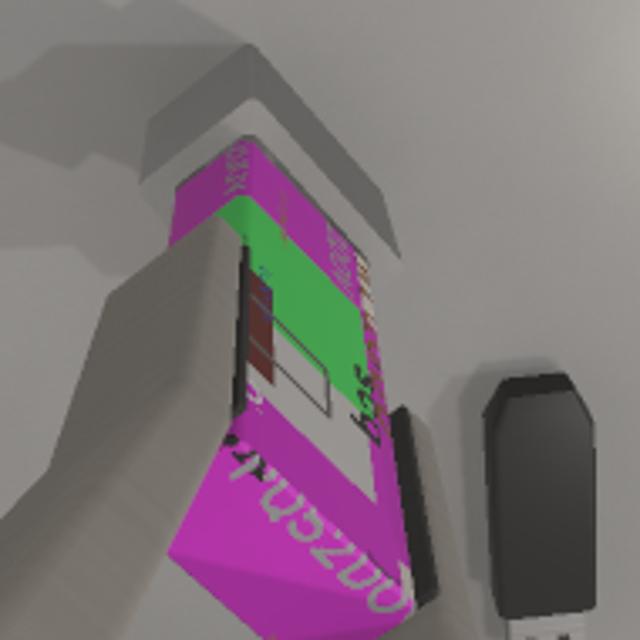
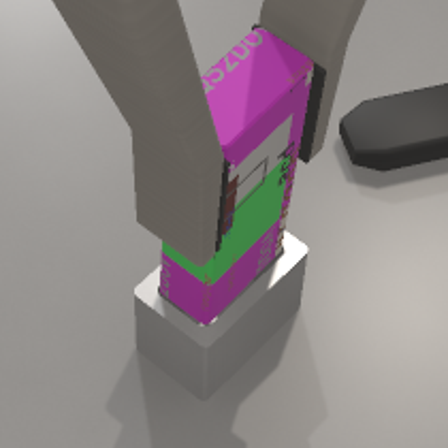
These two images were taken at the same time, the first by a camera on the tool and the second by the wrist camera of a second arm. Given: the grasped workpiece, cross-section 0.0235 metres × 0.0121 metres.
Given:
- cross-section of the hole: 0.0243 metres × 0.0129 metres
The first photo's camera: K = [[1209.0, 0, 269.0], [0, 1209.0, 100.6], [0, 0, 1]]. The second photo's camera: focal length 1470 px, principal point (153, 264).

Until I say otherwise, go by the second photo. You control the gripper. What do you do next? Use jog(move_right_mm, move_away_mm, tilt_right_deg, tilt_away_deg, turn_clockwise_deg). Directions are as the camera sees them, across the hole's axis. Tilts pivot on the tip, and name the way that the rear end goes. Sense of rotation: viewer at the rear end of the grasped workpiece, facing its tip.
jog(0.1, 0.1, -2, 2, 2)
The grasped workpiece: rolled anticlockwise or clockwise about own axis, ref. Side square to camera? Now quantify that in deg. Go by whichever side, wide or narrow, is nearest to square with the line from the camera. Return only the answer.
Clockwise, 34 degrees
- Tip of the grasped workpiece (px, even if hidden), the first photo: (272, 230)
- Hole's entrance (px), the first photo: (272, 229)
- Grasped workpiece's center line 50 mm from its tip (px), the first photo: (273, 520)
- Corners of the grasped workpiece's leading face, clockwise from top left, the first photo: (175, 194), (246, 139), (366, 266), (296, 316)
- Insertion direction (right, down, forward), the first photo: [-0.04, -0.36, 0.93]
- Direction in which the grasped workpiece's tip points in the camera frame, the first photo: [0.00, -0.39, 0.92]
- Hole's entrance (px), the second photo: (221, 270)
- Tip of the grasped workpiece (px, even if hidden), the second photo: (221, 269)
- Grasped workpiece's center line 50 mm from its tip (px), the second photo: (239, 105)
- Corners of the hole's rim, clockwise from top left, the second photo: (153, 290), (237, 213), (288, 249), (204, 330)
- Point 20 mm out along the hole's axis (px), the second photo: (225, 207)
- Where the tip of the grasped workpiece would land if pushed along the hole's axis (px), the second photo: (221, 270)
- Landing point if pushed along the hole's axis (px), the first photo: (272, 228)
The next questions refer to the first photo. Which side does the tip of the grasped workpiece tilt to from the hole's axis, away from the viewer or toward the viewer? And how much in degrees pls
Toward, 1 degree
